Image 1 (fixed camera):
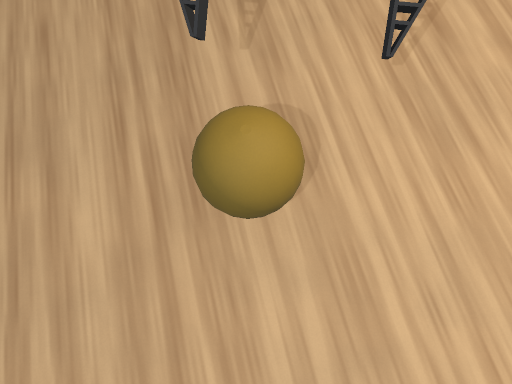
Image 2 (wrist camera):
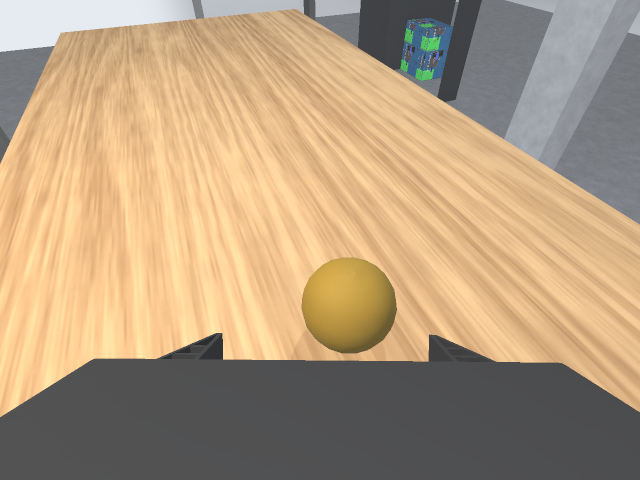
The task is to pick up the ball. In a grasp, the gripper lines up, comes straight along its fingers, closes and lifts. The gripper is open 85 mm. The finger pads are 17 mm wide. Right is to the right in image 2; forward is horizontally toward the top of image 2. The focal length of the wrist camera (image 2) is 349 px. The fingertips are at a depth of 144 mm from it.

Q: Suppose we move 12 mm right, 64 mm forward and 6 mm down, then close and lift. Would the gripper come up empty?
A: Yes
